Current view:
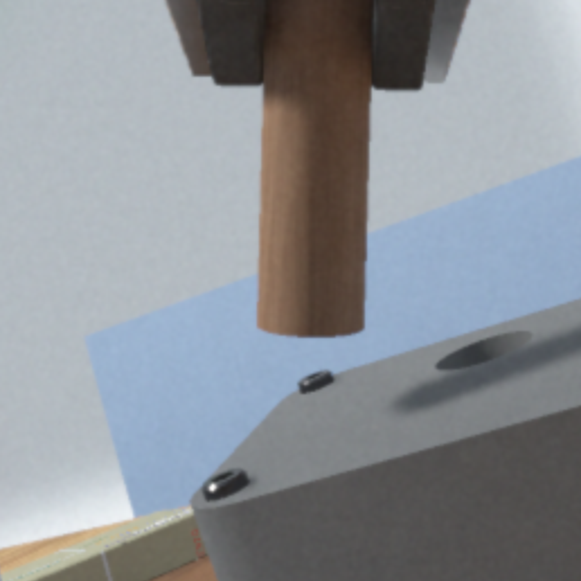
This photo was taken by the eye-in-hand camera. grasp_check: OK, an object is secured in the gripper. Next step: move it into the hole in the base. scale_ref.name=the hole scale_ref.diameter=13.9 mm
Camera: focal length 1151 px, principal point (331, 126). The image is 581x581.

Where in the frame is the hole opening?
(483, 350)

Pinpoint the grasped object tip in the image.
(310, 326)

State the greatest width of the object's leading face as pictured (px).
107 px

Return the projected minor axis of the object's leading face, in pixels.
22 px

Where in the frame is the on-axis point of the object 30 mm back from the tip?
(317, 83)

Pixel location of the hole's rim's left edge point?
(435, 367)

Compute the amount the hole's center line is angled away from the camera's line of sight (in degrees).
77.9 deg

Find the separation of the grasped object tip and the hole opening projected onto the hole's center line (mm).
13.0 mm

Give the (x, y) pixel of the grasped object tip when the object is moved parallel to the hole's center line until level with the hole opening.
(346, 425)

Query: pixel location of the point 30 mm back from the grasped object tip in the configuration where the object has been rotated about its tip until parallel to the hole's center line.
(228, 98)

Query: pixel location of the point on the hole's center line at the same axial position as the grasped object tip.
(450, 260)

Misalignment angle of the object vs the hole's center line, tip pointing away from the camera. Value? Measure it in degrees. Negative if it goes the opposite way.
2.7

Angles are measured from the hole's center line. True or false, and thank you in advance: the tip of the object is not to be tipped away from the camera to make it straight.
True

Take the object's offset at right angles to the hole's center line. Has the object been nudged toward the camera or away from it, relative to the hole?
Toward it

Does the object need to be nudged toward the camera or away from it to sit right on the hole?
Away from it

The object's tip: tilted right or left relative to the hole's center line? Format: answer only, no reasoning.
left

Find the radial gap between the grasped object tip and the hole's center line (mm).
24.2 mm
